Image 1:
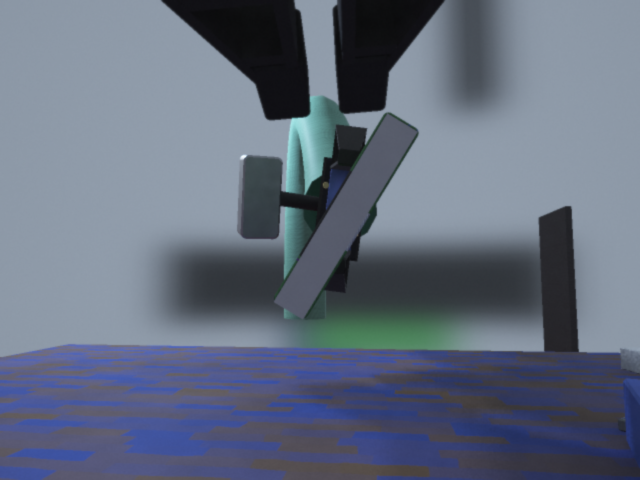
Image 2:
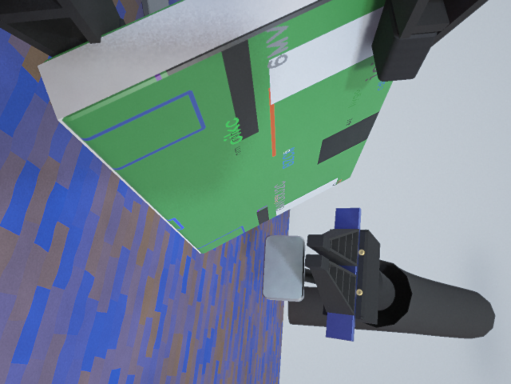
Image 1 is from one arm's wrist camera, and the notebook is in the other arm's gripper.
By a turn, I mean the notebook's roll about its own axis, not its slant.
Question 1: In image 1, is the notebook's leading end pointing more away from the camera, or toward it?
toward
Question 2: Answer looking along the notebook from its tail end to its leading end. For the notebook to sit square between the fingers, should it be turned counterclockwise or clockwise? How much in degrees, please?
24° clockwise
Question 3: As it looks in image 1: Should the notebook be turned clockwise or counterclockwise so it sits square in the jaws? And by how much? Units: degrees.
24° counterclockwise
